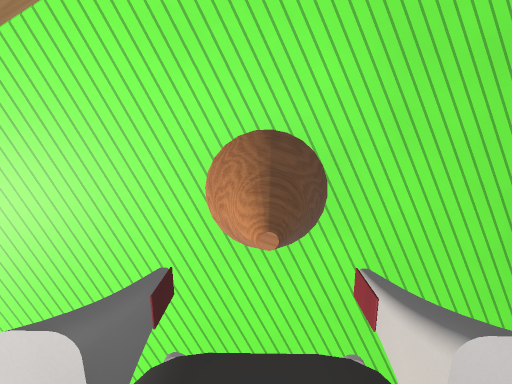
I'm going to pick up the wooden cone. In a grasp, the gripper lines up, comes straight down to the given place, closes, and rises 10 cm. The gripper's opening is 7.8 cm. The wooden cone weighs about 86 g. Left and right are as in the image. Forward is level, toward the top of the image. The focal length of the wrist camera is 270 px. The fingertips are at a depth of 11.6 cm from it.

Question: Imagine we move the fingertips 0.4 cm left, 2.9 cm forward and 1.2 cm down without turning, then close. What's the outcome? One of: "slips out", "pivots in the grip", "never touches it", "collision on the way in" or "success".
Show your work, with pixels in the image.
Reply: Open fingertips: (167, 208) and (340, 208)
Their height above the table: 5.2 cm
Way in: clear.
The fingers overlap it by 2.8 cm from their tips.
Width at the pads: 3.1 cm
Once gripped, the pads press on it about 25° from head-on.
Weight: about 86 g
Center of mass: (266, 200), 0.4 cm horizontally from the middle of where it's gripped
The pads can hold that.
Answer: success

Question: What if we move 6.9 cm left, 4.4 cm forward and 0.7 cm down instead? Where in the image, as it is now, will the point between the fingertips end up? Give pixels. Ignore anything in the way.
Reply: (101, 178)

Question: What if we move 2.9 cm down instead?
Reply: (263, 252)

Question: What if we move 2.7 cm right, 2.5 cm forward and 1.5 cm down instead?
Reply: (320, 216)
